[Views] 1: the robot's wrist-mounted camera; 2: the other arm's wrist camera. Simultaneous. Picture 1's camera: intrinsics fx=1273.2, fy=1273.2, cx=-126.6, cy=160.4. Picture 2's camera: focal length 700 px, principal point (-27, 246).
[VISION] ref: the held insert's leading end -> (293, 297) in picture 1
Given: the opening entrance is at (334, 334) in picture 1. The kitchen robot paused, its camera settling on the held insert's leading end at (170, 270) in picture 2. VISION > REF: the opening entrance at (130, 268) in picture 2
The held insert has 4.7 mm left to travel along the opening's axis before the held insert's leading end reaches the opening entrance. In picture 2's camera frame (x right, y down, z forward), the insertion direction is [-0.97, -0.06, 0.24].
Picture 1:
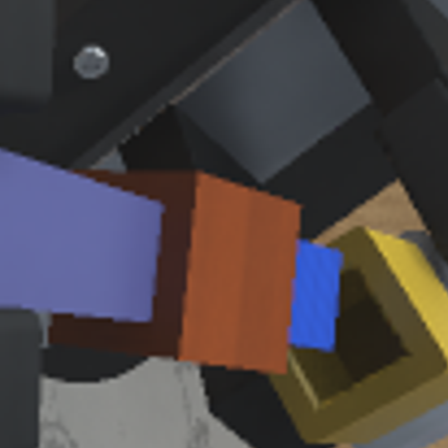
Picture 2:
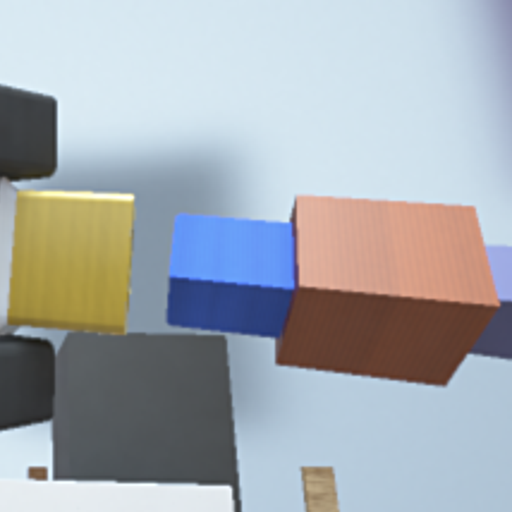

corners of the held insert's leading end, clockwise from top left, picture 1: (256, 249), (341, 254), (333, 348), (248, 338)
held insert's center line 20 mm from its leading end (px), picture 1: (179, 273)
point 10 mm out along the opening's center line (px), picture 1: (290, 328)
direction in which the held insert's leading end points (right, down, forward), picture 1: [0.71, 0.18, 0.69]
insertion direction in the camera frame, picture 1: [0.67, 0.16, 0.73]
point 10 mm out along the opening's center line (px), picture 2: (216, 274)
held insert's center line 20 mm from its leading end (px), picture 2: (365, 289)
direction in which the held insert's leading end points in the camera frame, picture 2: [-0.95, -0.09, 0.29]
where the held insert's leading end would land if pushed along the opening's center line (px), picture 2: (129, 267)
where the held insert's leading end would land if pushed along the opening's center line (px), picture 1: (314, 301)

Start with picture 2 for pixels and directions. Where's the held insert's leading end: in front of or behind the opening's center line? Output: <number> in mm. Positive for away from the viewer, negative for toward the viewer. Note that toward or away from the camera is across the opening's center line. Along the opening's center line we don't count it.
-4

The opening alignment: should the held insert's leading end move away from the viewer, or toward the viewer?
away

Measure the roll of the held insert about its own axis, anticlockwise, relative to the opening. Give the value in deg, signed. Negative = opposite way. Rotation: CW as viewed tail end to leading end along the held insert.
-36

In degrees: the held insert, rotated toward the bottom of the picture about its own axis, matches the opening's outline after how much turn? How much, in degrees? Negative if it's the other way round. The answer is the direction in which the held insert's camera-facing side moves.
36

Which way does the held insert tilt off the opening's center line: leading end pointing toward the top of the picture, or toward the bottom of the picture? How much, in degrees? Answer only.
up, 2°

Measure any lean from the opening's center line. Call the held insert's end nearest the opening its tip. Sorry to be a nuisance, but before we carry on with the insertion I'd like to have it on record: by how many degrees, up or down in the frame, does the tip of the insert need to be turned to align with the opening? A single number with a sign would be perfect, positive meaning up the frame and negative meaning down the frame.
-2°

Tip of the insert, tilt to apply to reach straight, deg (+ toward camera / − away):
3°

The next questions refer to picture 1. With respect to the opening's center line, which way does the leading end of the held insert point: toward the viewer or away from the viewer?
toward

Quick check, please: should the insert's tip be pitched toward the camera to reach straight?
No

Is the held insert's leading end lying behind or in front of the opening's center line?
behind

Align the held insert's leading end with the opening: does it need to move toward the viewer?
yes
